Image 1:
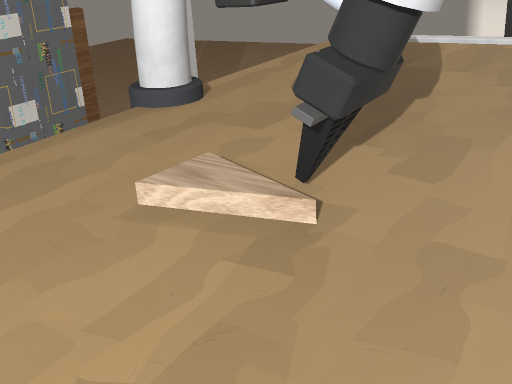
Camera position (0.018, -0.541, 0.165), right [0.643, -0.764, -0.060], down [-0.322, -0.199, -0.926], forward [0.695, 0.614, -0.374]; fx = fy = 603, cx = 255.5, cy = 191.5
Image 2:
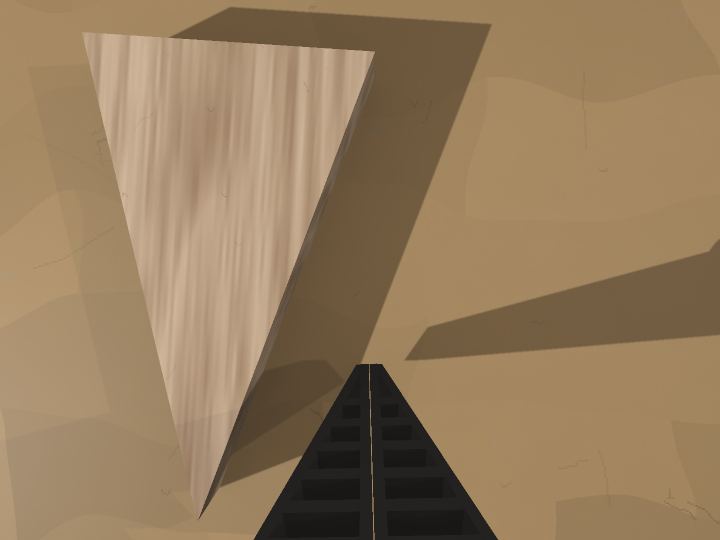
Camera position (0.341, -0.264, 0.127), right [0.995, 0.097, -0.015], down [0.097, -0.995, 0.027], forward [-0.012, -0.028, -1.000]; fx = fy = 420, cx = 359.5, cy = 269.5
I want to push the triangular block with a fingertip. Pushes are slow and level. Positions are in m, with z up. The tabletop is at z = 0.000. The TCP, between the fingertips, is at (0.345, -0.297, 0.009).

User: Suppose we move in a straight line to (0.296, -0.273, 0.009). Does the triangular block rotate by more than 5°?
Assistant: Yes

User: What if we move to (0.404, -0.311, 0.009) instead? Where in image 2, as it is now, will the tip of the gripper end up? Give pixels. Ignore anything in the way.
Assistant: (574, 444)

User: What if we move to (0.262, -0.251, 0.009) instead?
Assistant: (94, 184)

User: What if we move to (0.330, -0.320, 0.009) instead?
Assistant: (309, 449)
